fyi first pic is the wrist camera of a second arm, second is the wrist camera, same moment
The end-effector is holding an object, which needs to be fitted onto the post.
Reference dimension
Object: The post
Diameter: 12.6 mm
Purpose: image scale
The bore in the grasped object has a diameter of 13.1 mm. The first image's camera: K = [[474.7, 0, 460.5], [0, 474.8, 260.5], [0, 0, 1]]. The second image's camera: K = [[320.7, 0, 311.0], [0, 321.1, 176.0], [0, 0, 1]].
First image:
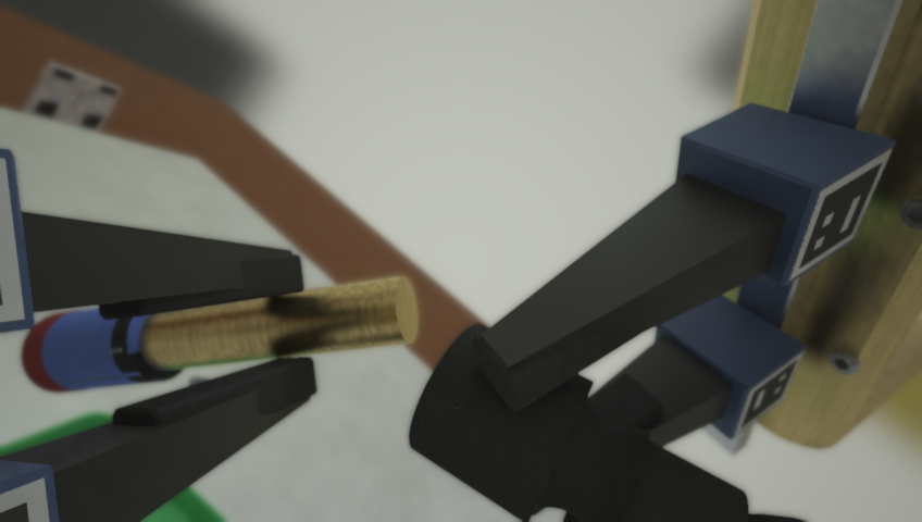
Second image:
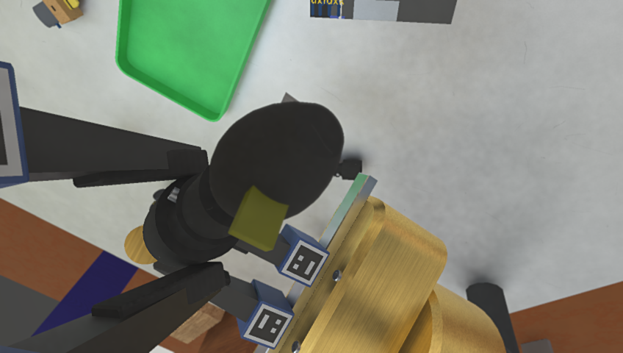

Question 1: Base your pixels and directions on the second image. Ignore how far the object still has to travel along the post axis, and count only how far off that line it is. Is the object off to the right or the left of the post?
It's off to the right.

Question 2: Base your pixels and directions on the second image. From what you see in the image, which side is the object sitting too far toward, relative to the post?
The right

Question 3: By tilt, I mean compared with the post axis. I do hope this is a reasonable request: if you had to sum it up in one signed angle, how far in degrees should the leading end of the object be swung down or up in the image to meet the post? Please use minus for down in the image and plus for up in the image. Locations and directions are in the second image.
+20.0°

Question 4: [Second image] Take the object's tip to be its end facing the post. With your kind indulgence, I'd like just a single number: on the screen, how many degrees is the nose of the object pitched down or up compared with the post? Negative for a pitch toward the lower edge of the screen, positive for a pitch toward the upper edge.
-20.0°

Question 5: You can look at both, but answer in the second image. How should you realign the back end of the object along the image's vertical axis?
Tilt it down

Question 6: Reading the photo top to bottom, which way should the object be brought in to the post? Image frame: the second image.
Toward the bottom

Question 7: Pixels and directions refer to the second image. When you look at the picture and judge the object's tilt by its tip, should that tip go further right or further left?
The tip should go further right.

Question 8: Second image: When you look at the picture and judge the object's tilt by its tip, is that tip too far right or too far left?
The tip is too far left.
